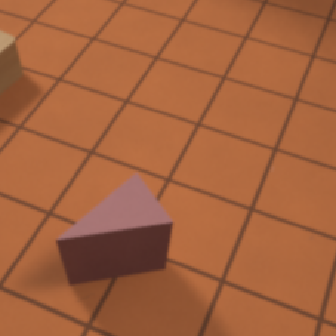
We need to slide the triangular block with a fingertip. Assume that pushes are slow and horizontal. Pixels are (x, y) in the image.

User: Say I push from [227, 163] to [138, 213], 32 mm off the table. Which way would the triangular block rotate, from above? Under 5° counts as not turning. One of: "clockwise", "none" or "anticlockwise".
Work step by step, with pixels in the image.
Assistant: In the image, it goes mostly left.
The center of mass is at [123, 237]. Projected to the push's height, it's at [123, 222].
The push's line passes through the center of mass.
Pushing left, through the center of mass, slides it with almost no turn.
Answer: none
